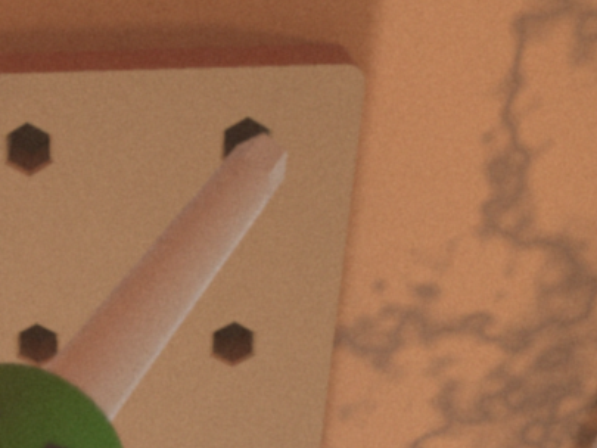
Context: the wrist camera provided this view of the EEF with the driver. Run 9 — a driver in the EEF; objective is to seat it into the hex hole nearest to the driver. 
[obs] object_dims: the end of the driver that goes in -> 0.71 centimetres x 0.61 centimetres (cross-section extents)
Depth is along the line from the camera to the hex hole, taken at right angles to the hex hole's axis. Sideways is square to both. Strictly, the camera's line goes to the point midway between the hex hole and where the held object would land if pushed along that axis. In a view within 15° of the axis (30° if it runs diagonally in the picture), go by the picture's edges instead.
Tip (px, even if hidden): [261, 160]
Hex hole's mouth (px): [246, 143]
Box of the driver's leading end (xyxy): [240, 137, 283, 183]
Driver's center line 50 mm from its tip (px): [124, 336]
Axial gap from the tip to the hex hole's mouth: 20.8 mm
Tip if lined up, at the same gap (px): [259, 197]
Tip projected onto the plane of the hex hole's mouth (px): [248, 109]
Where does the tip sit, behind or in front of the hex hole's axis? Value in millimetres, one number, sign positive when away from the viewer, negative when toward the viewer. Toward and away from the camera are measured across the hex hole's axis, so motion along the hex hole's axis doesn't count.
-4.5
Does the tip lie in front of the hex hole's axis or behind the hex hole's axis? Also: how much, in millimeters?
In front, 4.5 mm
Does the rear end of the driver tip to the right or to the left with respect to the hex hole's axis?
Left
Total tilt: 20°
